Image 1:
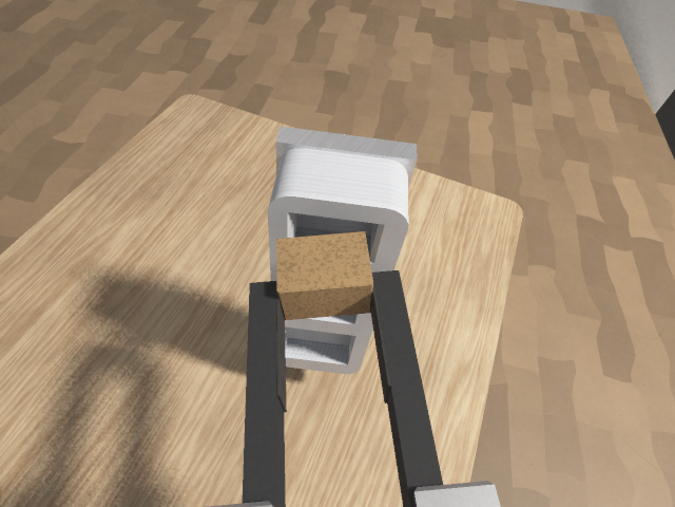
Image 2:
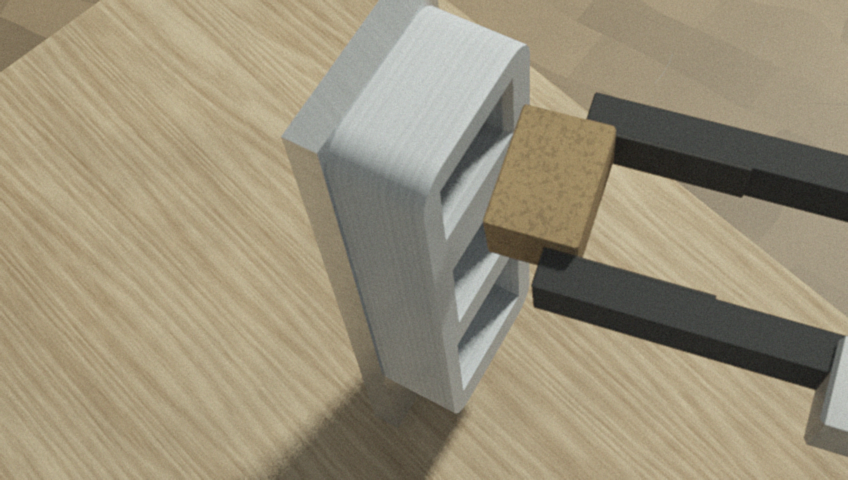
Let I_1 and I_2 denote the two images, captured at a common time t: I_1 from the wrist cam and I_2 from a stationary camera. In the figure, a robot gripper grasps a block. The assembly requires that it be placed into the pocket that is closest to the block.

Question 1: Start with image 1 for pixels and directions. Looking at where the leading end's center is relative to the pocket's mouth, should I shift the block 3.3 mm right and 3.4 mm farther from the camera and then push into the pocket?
Not yet. Tilt the block's tail end 10° left, pivoting on its leading end. Twist it 7° clockwise, as seen from its tail end. Then make that move, and slide it straight in.
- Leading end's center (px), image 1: (322, 250)
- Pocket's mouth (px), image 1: (333, 239)
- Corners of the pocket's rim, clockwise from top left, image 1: (292, 216), (378, 227), (369, 260), (292, 250)
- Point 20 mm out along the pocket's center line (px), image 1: (327, 285)
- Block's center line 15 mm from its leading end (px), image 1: (325, 288)
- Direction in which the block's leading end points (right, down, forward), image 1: [-0.08, -0.81, 0.58]
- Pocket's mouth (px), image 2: (479, 160)
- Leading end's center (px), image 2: (504, 178)
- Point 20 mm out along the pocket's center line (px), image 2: (558, 195)
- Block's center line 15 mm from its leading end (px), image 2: (570, 196)
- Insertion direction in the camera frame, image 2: [-0.86, -0.41, 0.29]
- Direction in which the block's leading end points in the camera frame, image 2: [-0.94, -0.27, 0.22]
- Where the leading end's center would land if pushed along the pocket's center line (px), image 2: (471, 163)
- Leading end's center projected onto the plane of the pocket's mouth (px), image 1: (324, 232)
